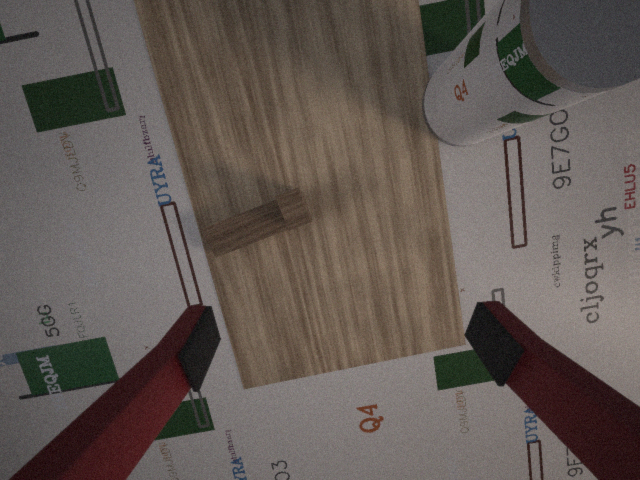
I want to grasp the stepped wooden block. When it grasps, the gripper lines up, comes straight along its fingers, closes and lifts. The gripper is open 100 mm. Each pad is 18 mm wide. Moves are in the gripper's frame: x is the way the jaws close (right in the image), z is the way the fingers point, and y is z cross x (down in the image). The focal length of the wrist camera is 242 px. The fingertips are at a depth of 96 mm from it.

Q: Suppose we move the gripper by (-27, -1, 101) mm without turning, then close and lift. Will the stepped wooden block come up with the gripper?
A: No

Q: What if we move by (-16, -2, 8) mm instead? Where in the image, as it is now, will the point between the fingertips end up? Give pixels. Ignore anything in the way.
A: (304, 303)

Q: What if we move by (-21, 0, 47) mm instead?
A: (298, 257)

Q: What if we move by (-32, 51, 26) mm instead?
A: (282, 351)

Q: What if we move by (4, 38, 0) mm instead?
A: (349, 379)

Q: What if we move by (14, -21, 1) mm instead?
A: (386, 274)

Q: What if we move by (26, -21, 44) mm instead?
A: (386, 224)

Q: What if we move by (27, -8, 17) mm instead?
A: (401, 278)

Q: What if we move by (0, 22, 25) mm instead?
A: (337, 313)
